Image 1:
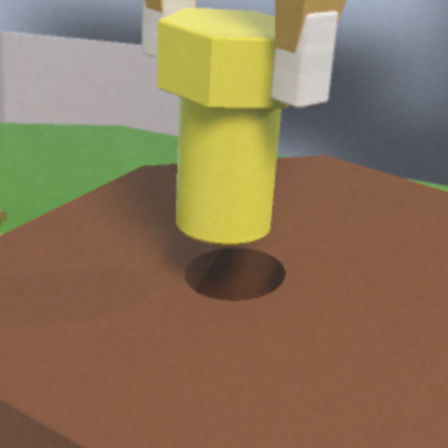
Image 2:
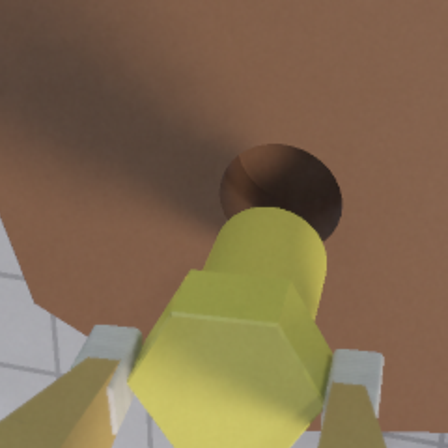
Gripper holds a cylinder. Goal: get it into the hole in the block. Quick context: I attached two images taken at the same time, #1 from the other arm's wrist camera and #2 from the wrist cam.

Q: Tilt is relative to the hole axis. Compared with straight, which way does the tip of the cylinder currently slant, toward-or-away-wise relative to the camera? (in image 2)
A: Away from the camera
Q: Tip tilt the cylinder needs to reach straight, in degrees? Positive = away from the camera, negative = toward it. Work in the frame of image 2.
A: -7°
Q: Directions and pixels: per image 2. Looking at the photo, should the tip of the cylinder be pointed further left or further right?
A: It should be pointed further left.
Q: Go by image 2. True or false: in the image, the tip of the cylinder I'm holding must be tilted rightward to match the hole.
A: False
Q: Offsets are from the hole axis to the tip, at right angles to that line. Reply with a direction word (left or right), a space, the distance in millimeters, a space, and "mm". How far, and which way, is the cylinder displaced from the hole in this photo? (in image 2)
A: right 1 mm
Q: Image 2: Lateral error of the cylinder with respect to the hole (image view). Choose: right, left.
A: Right
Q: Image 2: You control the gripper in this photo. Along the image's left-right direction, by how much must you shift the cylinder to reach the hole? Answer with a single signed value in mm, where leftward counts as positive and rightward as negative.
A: +1 mm
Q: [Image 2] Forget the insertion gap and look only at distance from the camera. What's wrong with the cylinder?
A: Too far from the camera.
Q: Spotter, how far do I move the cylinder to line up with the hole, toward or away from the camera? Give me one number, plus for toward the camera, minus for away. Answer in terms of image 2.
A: +4 mm
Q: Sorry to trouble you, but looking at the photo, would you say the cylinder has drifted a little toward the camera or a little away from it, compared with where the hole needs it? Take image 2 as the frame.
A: away
